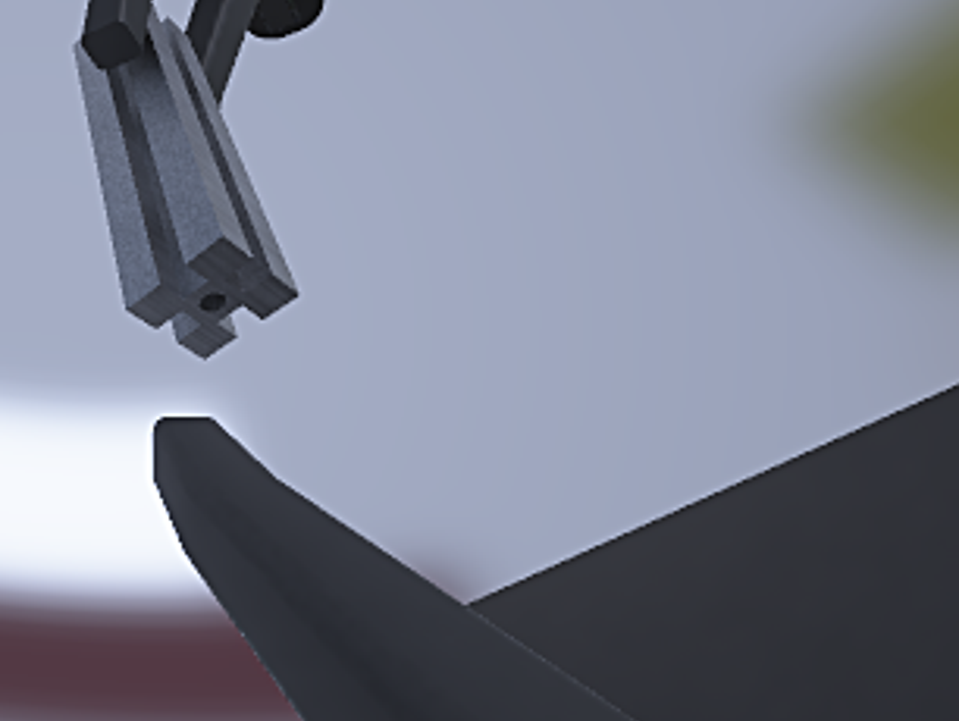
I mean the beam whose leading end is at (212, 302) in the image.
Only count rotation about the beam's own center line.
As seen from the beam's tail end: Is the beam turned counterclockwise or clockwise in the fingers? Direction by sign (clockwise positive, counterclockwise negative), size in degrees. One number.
13
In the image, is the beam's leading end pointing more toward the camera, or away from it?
toward
